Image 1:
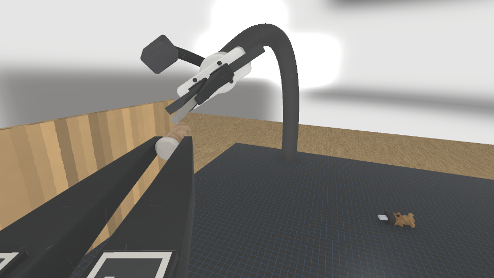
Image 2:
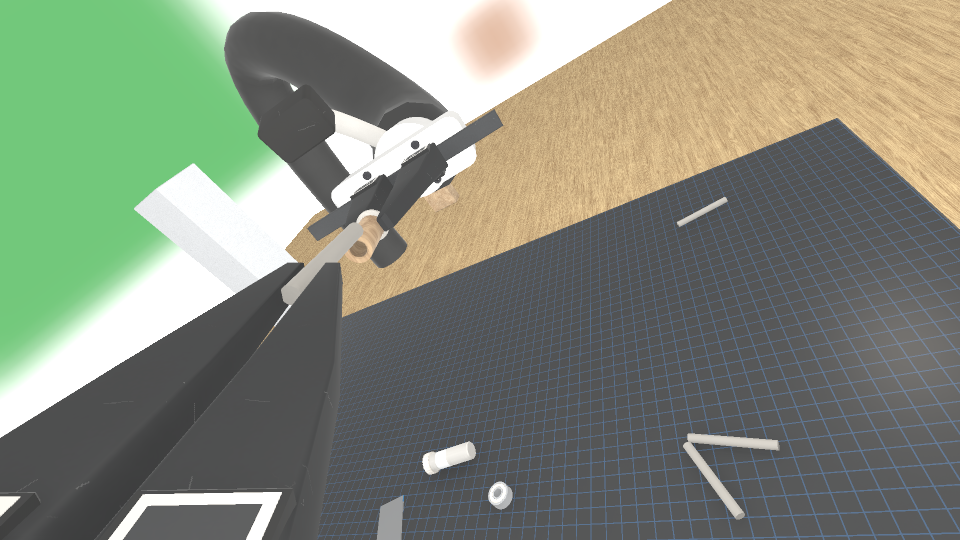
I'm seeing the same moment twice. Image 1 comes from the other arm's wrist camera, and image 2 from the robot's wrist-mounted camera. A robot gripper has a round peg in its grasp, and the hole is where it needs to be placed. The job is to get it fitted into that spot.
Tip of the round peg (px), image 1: (174, 119)
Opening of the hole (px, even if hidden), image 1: (182, 129)
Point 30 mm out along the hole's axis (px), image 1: (193, 114)
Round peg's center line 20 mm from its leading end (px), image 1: (186, 108)
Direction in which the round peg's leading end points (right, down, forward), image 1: [-0.10, 0.45, -0.89]
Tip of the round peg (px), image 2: (355, 230)
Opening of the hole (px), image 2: (358, 249)
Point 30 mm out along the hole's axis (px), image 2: (334, 288)
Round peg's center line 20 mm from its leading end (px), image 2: (333, 252)
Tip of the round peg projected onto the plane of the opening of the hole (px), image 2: (355, 229)
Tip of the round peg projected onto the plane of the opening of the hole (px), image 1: (174, 120)
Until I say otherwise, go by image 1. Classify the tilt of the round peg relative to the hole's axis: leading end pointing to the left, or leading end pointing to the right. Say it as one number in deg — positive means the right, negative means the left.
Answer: -4.9
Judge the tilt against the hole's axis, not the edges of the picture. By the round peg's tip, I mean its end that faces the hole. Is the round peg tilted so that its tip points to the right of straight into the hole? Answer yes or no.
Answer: no
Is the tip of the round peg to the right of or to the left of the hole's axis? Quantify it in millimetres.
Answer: 3.9 mm left
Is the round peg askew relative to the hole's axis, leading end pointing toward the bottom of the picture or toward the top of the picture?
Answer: Down
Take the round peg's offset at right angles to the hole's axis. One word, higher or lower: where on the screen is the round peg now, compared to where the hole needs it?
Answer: higher
